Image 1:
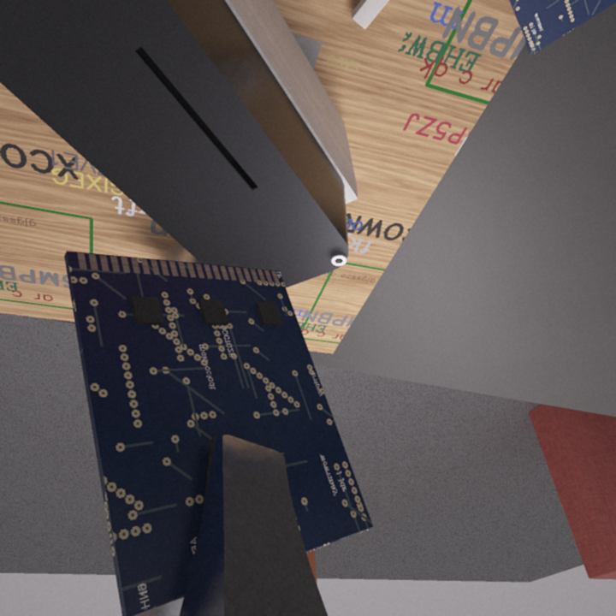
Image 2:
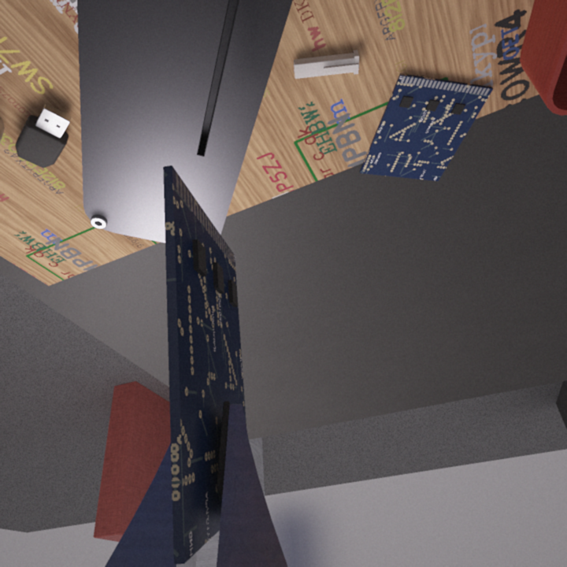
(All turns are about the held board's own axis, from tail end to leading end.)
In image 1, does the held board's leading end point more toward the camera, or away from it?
away
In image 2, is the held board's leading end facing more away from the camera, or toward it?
away
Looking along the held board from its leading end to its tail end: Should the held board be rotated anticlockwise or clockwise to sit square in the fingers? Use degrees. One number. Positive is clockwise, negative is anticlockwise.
-7.0
